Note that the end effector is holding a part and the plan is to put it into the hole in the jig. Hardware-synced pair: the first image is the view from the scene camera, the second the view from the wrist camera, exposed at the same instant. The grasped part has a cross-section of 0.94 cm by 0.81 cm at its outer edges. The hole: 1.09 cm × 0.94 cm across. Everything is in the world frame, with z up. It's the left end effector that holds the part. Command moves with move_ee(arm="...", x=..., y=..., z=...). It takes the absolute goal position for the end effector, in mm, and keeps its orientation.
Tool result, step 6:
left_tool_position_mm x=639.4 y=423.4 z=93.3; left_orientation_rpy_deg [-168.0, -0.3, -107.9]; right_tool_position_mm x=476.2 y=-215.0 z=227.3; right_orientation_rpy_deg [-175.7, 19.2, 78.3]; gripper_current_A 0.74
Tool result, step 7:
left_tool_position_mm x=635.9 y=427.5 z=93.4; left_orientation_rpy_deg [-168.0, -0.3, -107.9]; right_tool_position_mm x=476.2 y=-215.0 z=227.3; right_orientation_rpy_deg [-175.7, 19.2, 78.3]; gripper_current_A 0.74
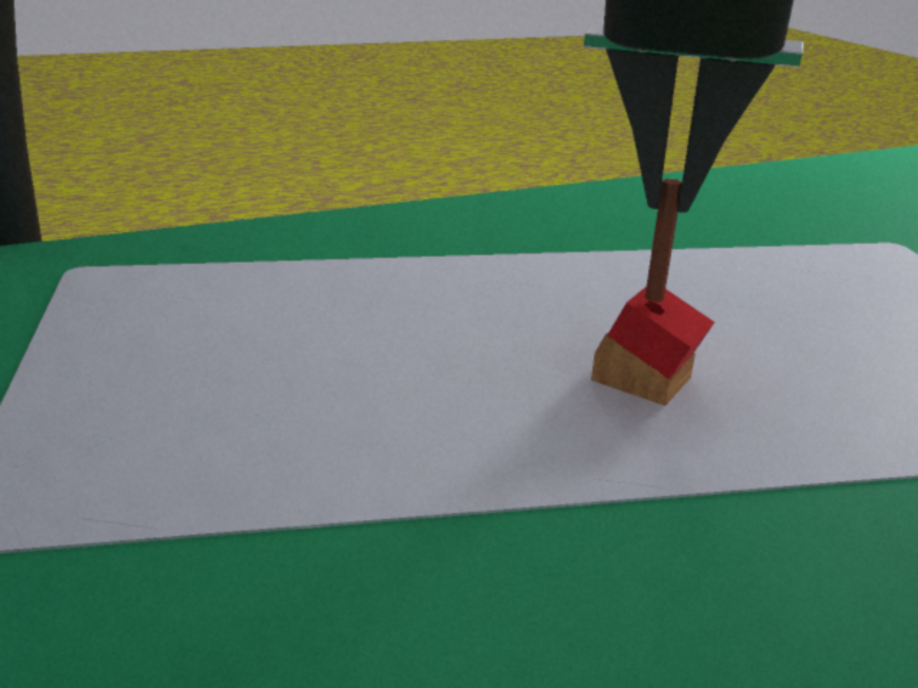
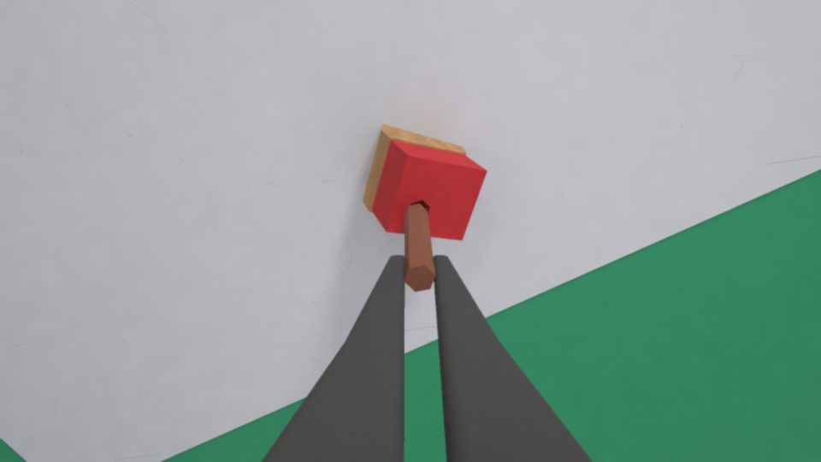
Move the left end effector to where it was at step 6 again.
move_ee(arm="left", x=639.4, y=423.4, z=93.3)

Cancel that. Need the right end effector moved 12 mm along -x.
move_ee(arm="right", x=464.2, y=-215.0, z=227.3)
